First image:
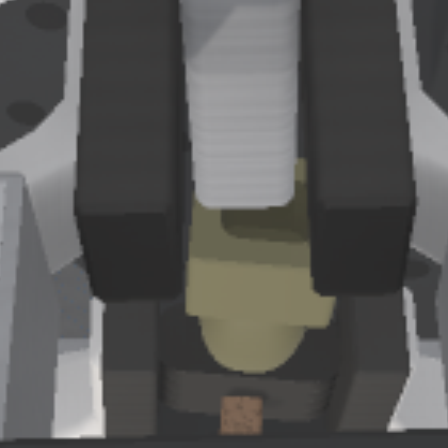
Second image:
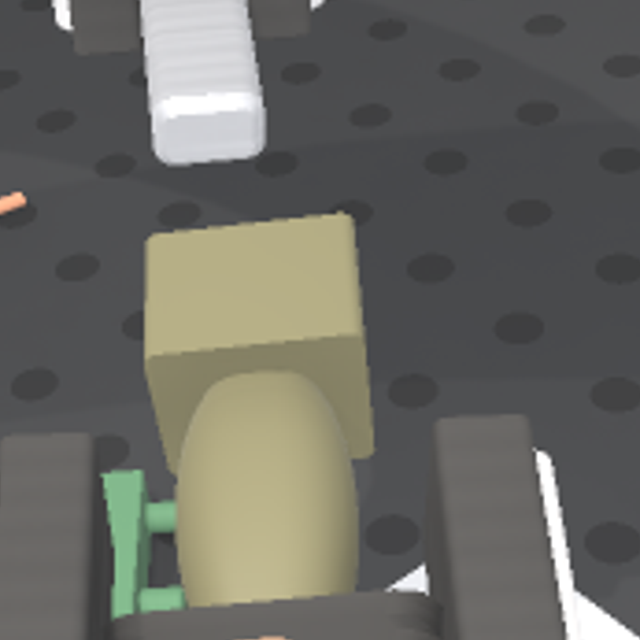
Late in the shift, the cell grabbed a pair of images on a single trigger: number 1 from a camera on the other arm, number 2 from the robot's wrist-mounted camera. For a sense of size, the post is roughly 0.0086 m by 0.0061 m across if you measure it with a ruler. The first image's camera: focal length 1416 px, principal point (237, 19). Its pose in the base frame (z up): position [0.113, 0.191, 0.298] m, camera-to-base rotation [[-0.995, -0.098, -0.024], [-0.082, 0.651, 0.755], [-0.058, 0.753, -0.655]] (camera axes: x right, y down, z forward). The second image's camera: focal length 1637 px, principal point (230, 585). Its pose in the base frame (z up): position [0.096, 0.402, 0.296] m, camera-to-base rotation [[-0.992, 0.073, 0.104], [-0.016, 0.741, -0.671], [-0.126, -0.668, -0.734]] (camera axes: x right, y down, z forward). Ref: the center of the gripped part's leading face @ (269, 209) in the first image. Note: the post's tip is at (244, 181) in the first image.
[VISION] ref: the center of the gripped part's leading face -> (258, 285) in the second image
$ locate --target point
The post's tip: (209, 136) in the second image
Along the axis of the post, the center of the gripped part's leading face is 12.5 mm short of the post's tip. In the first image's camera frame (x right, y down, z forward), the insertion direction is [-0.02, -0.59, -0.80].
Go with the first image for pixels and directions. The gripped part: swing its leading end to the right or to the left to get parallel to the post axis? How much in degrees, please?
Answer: 4° left

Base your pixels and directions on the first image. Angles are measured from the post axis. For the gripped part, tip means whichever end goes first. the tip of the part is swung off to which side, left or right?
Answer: right

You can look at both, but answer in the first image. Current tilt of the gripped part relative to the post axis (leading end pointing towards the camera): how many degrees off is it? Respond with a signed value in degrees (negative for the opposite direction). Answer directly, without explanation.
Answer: 1

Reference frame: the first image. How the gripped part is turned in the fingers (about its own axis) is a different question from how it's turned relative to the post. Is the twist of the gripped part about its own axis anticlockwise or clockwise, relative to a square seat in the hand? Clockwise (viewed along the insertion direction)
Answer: Anticlockwise

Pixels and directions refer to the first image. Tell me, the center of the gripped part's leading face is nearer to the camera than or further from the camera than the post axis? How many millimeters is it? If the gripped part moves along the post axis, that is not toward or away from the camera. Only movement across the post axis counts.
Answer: 4.2 mm further

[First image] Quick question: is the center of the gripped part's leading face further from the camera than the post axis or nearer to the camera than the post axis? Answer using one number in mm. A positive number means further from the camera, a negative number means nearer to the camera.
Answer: 4.2

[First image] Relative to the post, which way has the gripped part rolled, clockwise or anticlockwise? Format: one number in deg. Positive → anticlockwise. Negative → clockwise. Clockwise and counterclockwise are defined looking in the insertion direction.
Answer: 5

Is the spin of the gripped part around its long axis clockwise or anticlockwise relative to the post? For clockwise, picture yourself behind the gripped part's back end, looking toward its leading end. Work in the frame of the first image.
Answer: Anticlockwise
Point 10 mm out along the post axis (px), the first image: (246, 235)
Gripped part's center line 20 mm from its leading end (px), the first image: (255, 298)
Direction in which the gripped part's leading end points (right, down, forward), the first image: [0.06, -0.58, -0.81]
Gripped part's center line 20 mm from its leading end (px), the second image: (266, 493)
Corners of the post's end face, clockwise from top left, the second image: (163, 116), (252, 108), (254, 155), (167, 163)
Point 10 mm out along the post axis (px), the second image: (220, 221)
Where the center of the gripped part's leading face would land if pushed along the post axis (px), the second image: (242, 177)
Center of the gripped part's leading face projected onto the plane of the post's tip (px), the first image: (269, 140)

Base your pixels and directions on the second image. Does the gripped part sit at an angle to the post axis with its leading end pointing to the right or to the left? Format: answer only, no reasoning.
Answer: Right

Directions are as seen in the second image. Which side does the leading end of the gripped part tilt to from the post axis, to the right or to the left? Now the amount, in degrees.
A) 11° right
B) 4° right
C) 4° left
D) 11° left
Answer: B

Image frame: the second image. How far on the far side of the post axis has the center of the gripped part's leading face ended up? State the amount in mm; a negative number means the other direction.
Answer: 4.3

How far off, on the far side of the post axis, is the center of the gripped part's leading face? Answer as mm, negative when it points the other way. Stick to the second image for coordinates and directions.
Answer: 4.3
